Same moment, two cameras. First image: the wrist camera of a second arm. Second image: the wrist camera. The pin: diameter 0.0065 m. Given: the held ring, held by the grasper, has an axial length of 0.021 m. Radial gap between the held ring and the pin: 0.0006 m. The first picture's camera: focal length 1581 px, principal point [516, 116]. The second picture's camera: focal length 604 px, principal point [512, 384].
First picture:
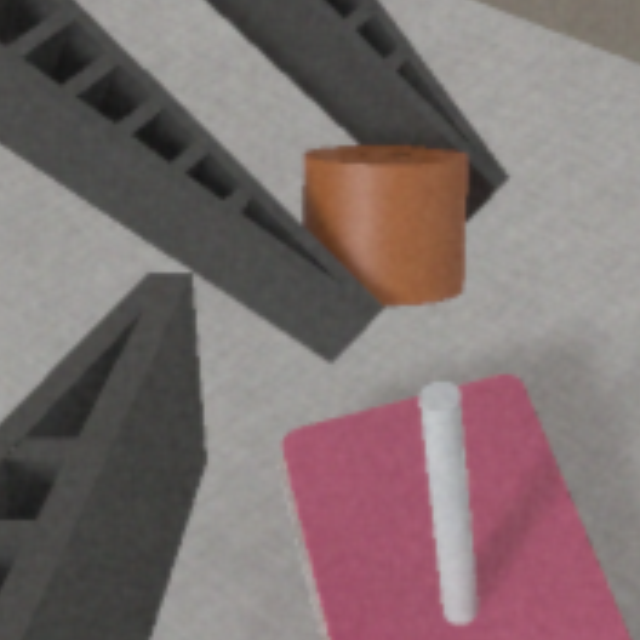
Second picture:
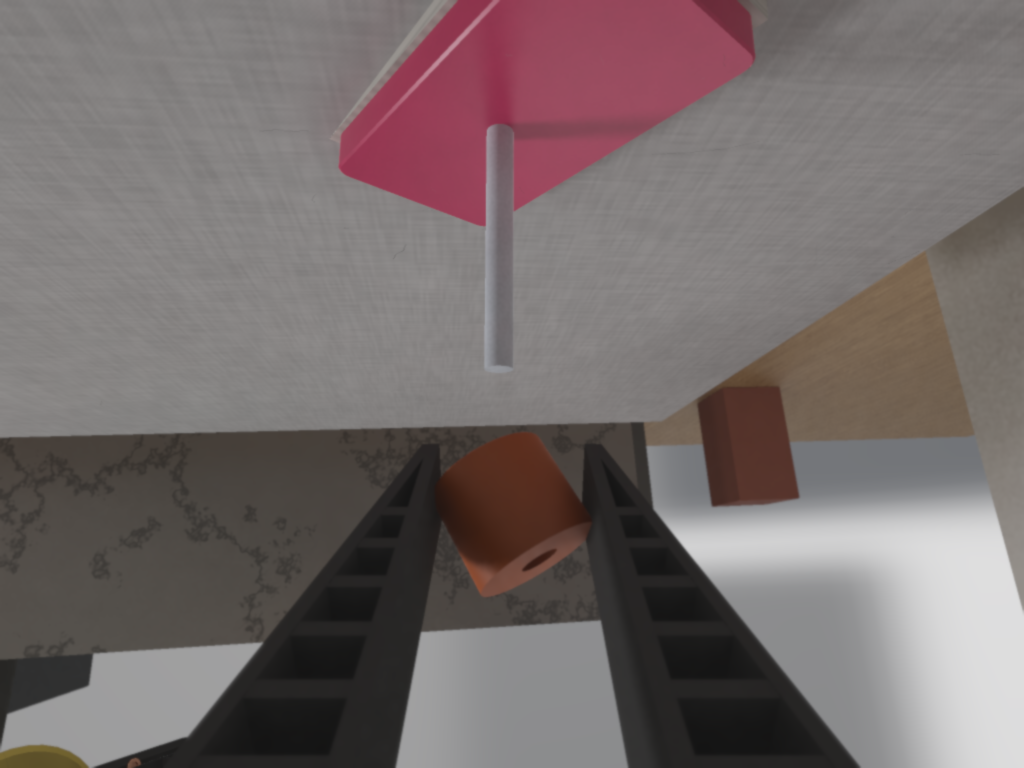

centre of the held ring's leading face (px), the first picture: [383, 289]
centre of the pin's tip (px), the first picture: [439, 396]
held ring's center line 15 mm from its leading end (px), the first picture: [384, 193]
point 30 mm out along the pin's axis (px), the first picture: [426, 264]
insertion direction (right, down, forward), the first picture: [0.03, 0.77, 0.63]
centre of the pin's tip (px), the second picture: [498, 369]
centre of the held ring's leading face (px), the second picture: [486, 469]
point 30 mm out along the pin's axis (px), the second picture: [498, 506]
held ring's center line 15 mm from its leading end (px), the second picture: [523, 532]
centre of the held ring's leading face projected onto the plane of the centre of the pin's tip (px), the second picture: [487, 360]
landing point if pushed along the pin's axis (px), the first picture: [395, 387]
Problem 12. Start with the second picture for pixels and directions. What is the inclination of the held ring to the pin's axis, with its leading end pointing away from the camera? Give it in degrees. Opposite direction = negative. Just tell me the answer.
18
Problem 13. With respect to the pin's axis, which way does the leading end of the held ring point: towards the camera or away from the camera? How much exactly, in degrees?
18 deg away
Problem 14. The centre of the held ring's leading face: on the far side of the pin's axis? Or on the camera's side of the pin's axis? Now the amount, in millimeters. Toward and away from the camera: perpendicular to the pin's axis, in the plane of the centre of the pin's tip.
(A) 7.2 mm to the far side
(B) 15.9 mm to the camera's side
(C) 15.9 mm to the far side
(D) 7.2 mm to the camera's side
D
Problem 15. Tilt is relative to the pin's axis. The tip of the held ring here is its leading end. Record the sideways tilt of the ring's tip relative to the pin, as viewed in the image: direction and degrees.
Left, 29°
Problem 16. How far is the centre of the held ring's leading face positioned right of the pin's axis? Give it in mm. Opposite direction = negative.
-2.5
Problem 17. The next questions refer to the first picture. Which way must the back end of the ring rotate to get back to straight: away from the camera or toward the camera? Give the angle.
Toward the camera, 33°
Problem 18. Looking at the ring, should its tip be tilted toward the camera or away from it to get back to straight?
away
